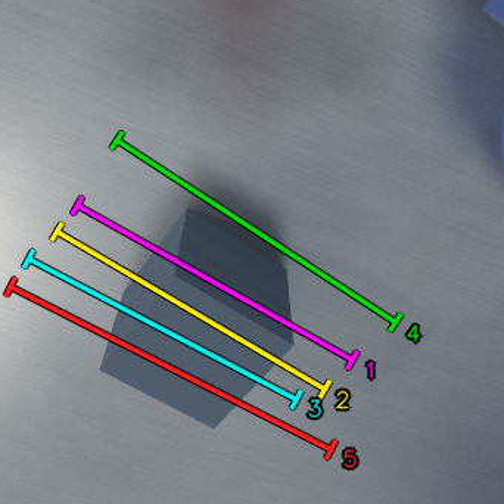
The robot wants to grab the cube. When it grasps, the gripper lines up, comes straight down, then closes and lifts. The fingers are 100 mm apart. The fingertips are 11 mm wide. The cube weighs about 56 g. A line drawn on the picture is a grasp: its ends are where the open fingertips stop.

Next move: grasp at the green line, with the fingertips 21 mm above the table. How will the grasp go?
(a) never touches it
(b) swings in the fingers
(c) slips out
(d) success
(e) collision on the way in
a
